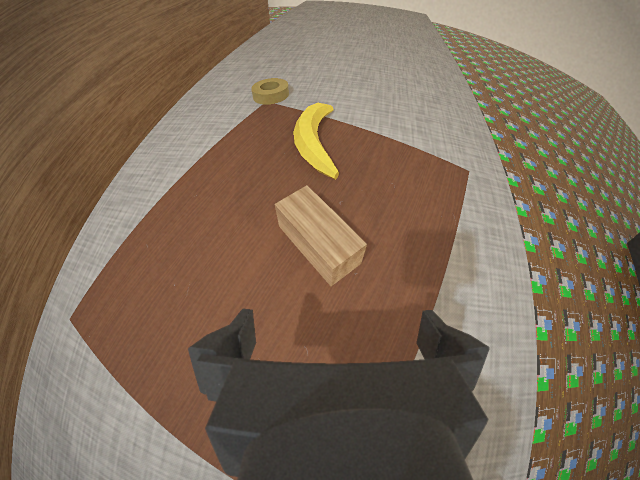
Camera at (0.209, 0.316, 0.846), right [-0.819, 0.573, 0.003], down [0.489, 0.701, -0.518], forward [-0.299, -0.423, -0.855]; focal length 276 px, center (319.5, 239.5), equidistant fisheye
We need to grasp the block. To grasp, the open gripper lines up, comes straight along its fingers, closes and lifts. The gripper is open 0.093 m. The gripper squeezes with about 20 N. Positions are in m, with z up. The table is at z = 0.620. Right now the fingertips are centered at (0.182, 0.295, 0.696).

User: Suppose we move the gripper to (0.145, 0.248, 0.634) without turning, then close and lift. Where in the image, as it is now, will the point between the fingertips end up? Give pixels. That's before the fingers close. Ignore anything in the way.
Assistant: (335, 276)

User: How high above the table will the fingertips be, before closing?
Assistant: 0.014 m

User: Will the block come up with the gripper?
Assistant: No
